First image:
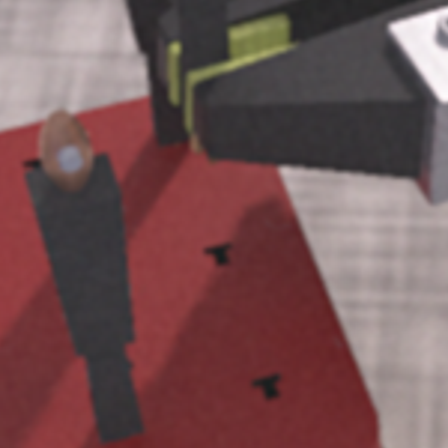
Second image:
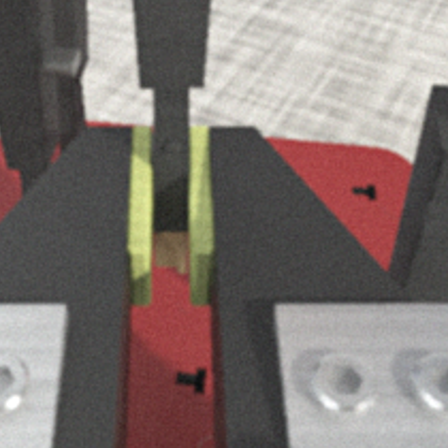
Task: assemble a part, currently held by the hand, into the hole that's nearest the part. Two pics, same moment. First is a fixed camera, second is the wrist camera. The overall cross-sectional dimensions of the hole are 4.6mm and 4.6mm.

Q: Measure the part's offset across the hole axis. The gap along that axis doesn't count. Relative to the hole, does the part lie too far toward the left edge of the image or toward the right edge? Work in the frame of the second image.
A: It lies too far toward the left edge.
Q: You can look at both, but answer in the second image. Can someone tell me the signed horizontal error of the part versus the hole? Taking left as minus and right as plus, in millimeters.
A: -3.4 mm
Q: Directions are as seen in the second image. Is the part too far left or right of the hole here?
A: left
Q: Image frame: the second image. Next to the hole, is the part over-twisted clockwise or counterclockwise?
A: counterclockwise
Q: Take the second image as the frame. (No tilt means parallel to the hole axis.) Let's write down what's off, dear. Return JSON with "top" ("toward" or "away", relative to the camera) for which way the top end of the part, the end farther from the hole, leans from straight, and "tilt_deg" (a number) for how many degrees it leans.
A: {"top": "toward", "tilt_deg": 2}
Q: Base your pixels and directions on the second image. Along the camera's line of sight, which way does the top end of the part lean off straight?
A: Toward the camera
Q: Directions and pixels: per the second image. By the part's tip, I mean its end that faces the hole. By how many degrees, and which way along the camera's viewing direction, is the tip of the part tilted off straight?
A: 2° away from the camera
